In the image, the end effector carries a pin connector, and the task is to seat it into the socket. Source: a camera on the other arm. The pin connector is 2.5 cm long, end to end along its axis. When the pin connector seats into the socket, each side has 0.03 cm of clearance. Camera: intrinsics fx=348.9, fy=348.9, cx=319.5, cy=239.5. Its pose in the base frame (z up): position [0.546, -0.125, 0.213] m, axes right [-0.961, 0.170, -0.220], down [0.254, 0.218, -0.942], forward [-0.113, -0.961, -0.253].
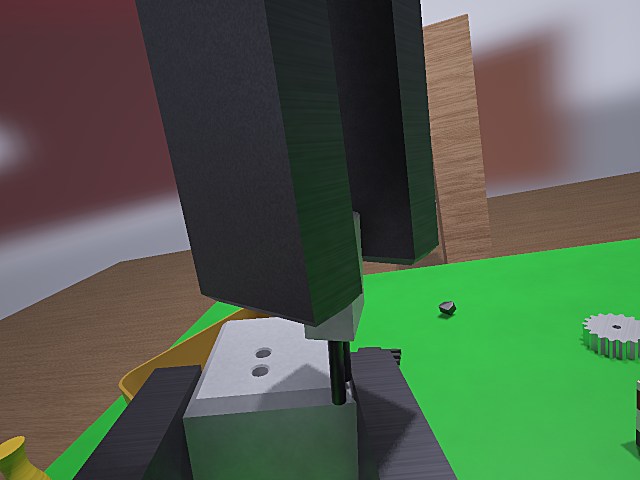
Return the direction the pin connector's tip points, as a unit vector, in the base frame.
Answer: [0.15, 0.01, -0.99]
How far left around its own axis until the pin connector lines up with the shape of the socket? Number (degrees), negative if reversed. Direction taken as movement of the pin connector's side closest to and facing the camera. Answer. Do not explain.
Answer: -17
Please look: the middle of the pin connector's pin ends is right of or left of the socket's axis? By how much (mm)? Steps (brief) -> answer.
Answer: Tip at (342, 388), socket at (261, 361)
Gap along the axis ≈ 0.2 mm
Pushed straight in, it lands at (342, 390)
Its miss has a component of 78.0 px right
Scale that way ≈ 6.48 px/mm
Offset = 78.0 / 6.48 = 12.0 mm
Final answer: 12.0 mm right
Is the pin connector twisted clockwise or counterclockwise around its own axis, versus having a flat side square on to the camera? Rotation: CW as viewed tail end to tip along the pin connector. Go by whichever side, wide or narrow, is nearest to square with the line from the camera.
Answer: clockwise
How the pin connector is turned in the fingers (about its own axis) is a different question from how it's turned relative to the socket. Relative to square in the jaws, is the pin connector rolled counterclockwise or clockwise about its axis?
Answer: counterclockwise
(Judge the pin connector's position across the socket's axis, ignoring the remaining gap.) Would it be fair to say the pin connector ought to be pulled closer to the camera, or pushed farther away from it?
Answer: pushed
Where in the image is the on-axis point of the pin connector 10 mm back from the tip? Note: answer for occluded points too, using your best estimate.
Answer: (338, 324)
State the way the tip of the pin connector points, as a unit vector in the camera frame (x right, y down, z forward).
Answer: [0.07, 0.97, 0.22]
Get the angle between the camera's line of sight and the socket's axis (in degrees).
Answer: 58
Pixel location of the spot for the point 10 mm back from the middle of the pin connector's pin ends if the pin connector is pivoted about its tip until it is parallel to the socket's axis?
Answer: (339, 325)
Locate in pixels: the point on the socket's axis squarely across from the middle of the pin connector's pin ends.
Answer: (261, 359)
